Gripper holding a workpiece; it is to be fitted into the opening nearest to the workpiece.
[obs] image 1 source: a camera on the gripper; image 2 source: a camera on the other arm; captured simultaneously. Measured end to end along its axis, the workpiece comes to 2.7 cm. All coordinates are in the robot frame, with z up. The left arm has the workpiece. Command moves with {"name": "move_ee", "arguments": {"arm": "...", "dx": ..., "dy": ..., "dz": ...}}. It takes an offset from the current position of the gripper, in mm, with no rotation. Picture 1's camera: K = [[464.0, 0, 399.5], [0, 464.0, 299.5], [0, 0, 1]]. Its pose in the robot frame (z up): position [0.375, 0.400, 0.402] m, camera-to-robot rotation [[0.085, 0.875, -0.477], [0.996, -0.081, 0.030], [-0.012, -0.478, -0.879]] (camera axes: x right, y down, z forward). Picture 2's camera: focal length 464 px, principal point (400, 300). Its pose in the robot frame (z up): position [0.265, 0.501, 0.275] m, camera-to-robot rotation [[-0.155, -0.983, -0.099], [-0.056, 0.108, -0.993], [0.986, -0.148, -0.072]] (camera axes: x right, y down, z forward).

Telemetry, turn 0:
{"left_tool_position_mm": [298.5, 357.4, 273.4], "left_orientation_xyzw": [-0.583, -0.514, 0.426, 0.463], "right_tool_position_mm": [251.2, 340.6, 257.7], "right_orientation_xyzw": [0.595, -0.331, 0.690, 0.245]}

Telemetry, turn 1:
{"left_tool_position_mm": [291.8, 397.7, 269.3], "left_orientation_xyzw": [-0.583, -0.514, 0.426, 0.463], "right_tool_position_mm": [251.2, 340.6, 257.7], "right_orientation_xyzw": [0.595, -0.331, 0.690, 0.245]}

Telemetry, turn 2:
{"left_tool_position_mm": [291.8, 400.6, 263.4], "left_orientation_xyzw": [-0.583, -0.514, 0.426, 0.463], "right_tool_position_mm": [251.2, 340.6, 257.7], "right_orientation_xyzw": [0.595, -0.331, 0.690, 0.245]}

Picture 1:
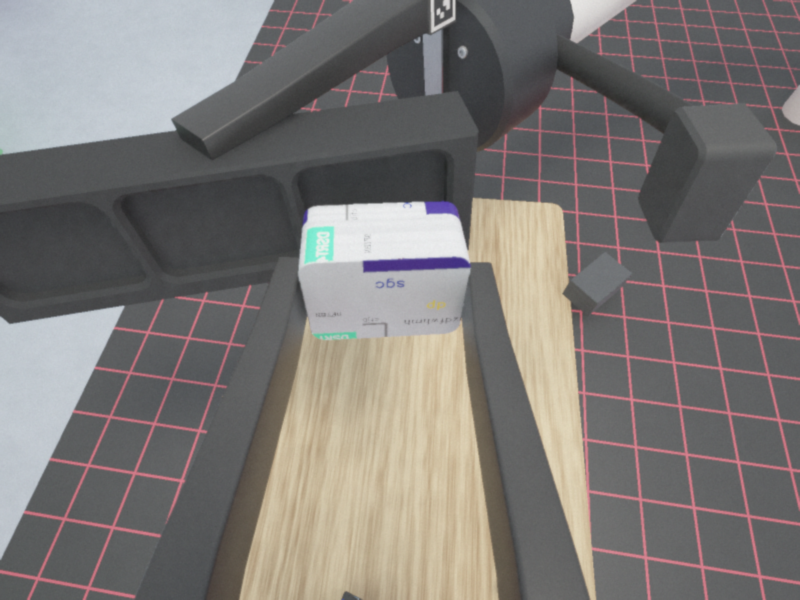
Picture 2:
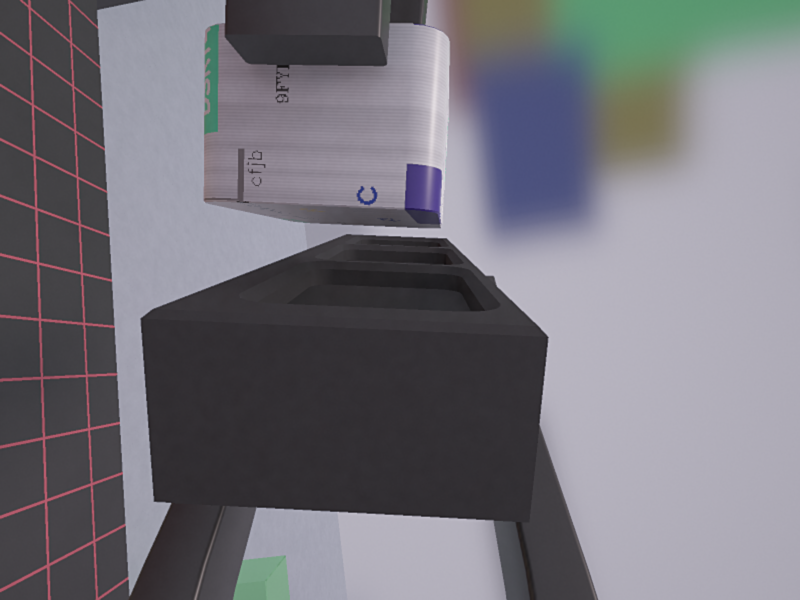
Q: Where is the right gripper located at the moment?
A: [251.2, 340.6, 257.7]
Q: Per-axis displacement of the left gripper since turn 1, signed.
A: [0.0, 2.9, -5.9]
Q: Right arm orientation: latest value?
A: [0.595, -0.331, 0.690, 0.245]
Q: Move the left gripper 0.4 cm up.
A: {"name": "move_ee", "arguments": {"arm": "left", "dx": 0.0, "dy": 0.0, "dz": 4.0}}
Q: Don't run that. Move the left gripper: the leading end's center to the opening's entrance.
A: {"name": "move_ee", "arguments": {"arm": "left", "dx": -13.9, "dy": -0.4, "dz": 4.7}}
